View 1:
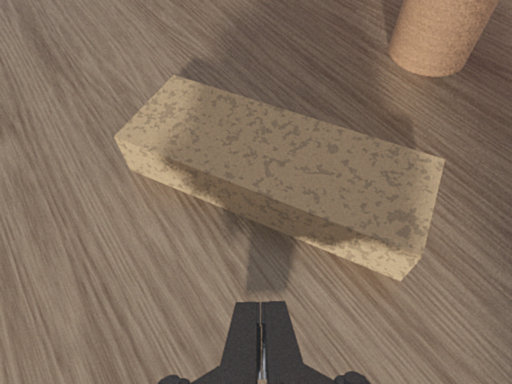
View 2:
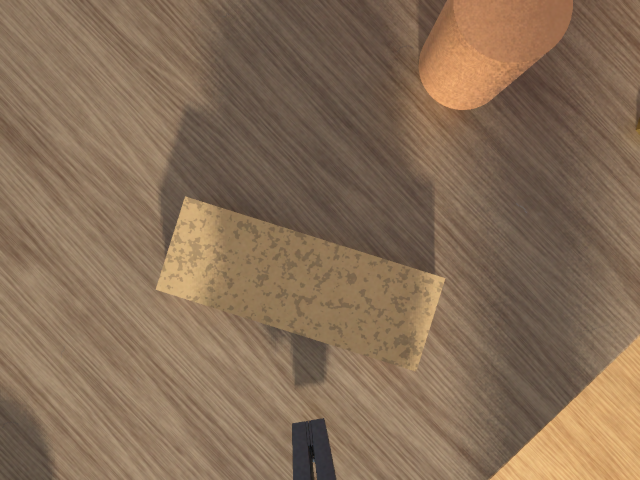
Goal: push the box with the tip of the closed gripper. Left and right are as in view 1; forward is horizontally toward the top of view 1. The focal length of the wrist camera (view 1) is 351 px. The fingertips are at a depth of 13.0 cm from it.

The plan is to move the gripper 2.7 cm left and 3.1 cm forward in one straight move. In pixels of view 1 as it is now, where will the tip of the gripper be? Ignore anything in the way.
[197, 251]

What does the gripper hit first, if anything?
Nothing

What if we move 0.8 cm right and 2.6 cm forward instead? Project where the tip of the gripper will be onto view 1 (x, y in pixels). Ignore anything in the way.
[280, 262]

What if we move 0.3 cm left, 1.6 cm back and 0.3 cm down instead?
[253, 377]
